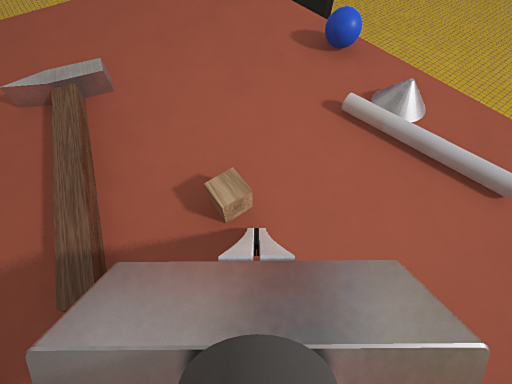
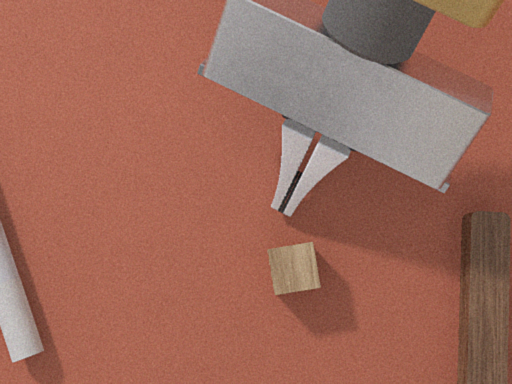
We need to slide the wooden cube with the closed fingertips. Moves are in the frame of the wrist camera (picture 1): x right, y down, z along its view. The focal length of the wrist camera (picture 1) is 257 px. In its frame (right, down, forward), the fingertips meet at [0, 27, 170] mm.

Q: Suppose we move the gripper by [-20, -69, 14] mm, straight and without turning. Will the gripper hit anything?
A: Yes.
